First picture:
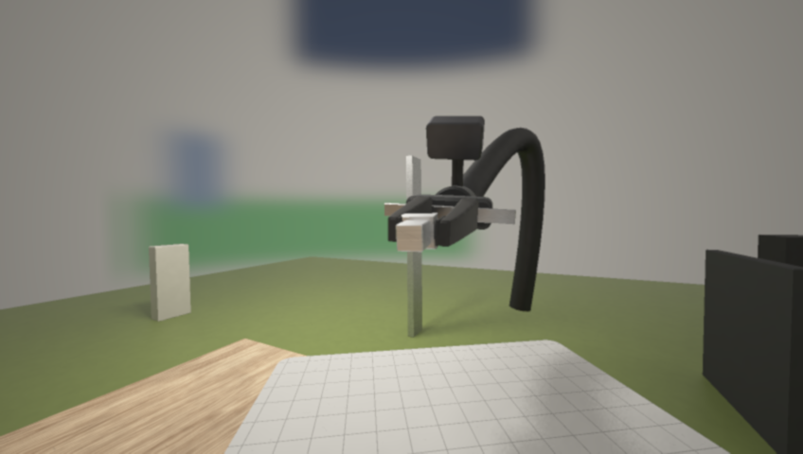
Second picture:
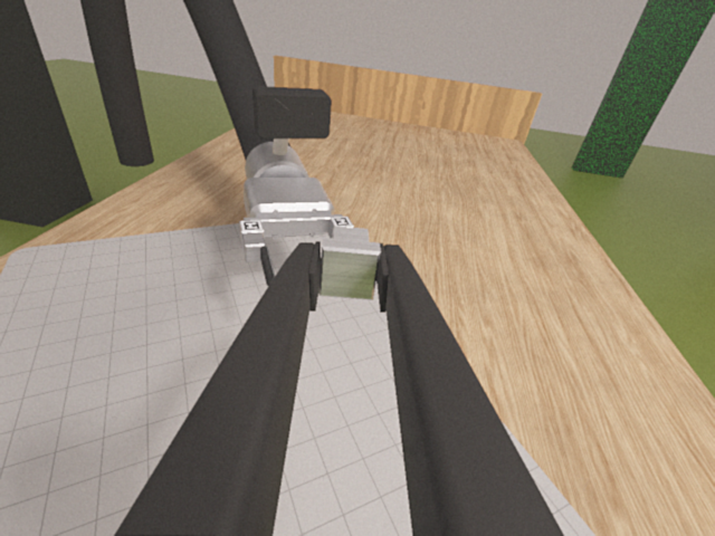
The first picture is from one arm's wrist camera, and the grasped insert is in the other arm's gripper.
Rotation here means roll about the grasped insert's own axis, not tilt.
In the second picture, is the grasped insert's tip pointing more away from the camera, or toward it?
Away
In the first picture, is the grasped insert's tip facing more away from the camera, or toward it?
Toward
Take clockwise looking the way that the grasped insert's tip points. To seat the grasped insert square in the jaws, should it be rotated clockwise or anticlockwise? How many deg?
Anticlockwise, 4°
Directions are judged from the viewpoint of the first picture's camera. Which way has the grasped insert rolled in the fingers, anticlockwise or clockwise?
Anticlockwise
